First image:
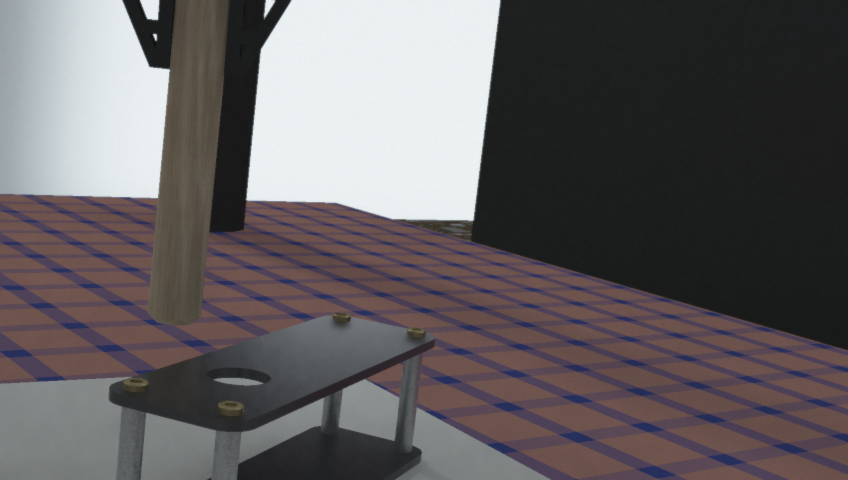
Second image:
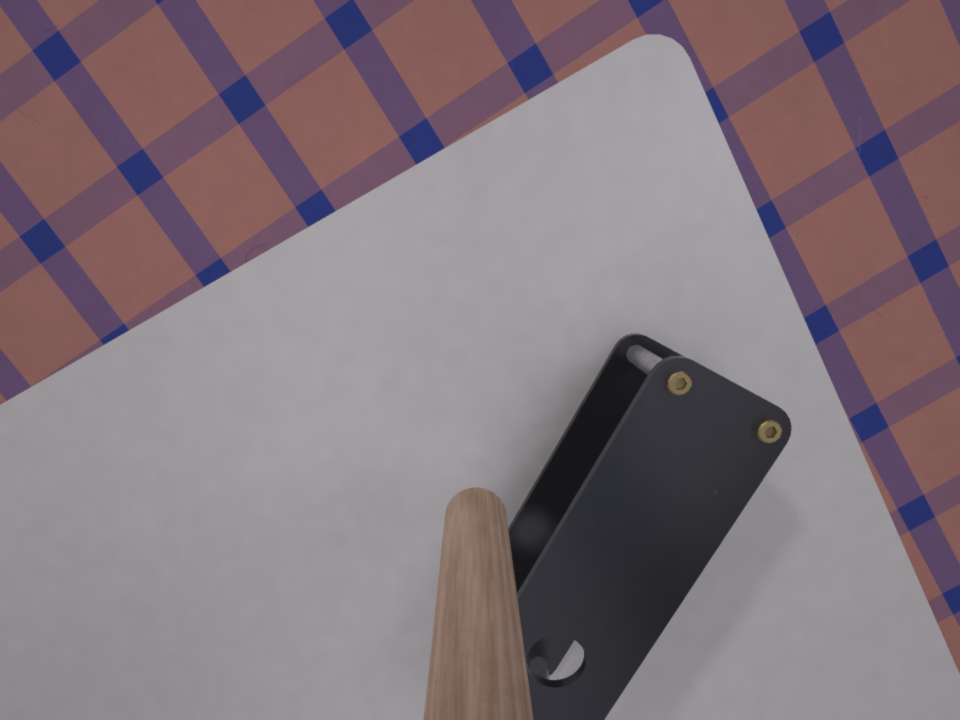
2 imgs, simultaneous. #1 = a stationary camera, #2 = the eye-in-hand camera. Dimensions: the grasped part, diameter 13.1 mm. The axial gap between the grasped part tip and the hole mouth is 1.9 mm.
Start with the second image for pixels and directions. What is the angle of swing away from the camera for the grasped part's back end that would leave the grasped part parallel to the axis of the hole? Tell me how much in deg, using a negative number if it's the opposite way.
1
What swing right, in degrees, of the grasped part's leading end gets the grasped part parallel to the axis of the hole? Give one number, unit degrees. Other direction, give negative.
0
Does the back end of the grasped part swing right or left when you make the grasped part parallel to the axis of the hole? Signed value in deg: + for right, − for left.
0
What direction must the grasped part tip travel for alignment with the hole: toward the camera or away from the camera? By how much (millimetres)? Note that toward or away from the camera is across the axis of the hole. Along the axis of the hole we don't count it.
40 mm away
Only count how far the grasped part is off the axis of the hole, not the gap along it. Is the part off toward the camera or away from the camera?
toward the camera
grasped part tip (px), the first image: [173, 321]
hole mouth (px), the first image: [239, 376]
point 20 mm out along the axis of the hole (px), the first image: [247, 286]
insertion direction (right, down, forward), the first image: [-0.11, 0.98, 0.14]
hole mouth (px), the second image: [556, 661]
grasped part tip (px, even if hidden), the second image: [475, 512]
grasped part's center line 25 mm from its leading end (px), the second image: [476, 575]
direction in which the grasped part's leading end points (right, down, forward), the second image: [-0.01, -0.18, 0.98]
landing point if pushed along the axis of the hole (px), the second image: [475, 508]
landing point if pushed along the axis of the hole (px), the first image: [173, 328]
